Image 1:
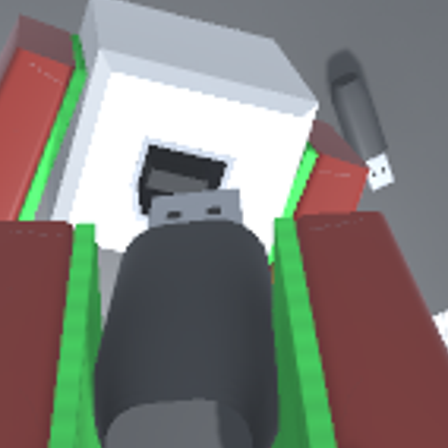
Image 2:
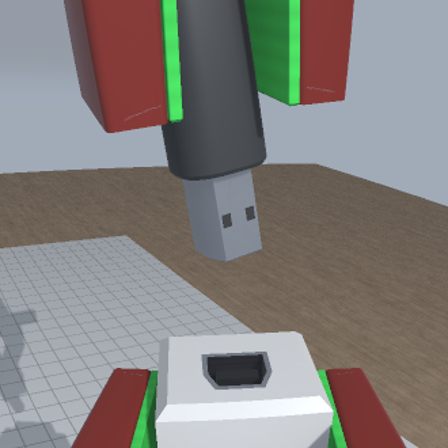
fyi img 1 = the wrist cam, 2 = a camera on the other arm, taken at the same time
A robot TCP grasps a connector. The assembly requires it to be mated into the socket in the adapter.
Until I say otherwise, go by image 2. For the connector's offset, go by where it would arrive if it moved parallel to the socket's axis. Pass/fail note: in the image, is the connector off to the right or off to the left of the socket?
Off to the left
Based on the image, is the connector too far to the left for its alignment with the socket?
Yes
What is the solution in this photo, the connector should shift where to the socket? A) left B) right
B
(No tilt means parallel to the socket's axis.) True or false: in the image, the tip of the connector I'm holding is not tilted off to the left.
True
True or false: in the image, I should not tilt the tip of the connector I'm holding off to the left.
False
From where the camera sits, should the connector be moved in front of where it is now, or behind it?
in front
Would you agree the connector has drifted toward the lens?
No
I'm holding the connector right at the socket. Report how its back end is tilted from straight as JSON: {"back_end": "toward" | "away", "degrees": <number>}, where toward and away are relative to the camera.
{"back_end": "toward", "degrees": 1.6}
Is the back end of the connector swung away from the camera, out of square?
No
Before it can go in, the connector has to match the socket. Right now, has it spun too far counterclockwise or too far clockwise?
counterclockwise
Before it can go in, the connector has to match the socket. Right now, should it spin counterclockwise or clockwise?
clockwise
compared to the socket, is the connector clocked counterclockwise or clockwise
counterclockwise
